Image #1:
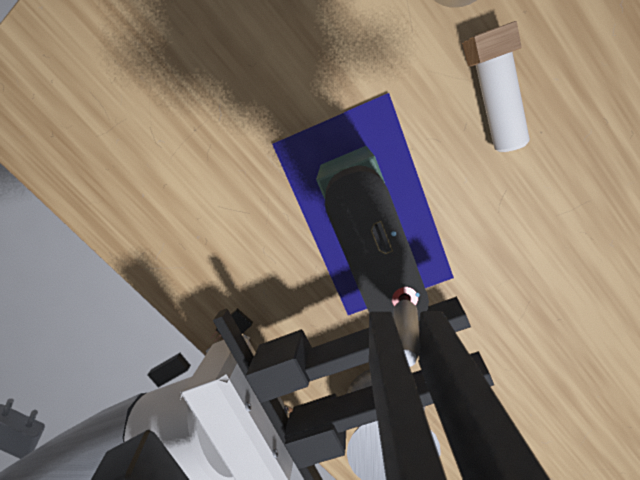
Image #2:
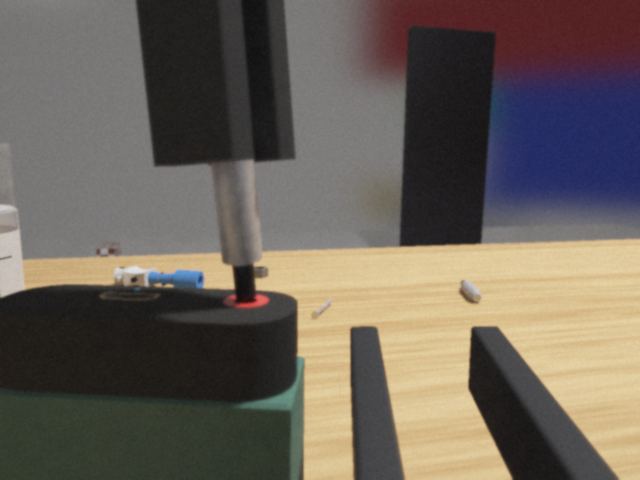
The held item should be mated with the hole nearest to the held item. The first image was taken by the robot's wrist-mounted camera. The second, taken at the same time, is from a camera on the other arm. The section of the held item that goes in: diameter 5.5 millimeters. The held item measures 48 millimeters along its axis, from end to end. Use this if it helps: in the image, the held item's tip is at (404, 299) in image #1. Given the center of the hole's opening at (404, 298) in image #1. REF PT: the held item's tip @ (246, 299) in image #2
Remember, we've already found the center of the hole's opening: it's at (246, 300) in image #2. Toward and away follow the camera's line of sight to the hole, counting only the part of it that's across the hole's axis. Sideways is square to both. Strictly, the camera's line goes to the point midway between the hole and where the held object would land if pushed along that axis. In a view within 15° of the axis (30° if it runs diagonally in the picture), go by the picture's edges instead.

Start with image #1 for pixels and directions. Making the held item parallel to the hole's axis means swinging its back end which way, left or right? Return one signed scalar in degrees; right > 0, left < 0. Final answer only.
7

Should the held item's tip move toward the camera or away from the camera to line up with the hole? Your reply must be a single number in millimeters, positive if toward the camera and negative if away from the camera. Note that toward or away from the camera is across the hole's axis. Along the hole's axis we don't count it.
0.1
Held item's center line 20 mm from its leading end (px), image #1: (405, 320)
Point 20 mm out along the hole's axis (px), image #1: (412, 320)
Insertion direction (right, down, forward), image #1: [0.04, -0.30, 0.95]
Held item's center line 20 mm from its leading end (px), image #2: (238, 224)
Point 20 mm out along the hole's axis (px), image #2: (244, 224)
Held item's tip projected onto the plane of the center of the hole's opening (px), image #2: (246, 300)
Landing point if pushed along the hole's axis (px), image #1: (404, 299)

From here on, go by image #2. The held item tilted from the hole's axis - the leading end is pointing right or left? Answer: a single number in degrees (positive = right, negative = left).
5

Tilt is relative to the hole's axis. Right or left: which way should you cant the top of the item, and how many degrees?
Right, 5 degrees
